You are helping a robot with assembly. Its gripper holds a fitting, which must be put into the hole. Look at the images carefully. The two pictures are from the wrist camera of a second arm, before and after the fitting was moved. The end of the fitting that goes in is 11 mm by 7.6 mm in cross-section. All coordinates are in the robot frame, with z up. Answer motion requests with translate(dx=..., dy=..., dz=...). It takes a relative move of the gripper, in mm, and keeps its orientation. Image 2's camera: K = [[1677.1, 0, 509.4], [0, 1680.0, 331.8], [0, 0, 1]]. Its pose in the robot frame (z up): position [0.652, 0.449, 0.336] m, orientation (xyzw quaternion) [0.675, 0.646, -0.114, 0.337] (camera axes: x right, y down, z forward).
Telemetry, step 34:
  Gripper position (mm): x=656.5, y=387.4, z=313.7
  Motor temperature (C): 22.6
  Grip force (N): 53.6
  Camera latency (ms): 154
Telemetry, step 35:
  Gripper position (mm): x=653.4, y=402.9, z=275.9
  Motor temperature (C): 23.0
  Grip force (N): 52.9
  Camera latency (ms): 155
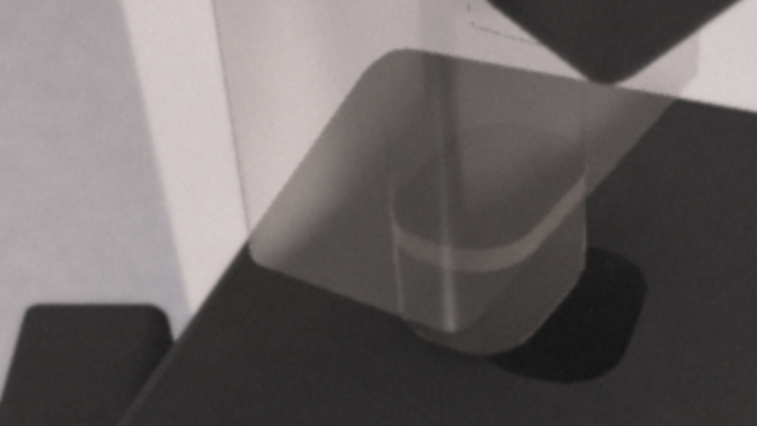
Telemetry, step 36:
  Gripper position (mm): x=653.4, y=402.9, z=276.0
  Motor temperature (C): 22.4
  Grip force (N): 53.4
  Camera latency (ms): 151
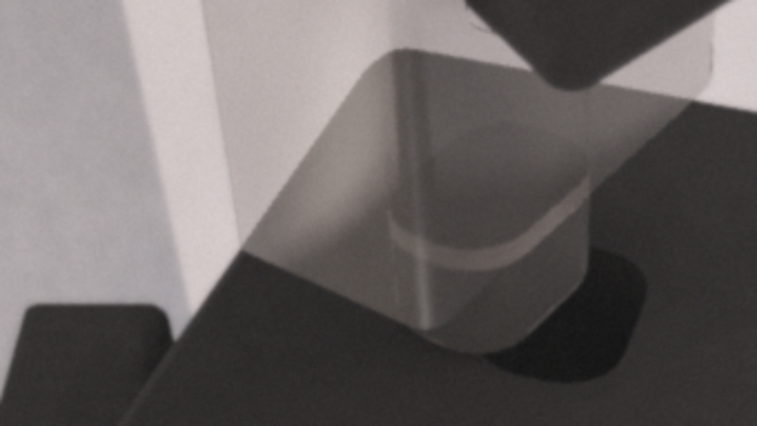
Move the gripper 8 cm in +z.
translate(dx=0.0, dy=0.0, dz=80.0)
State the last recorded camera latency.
151 ms
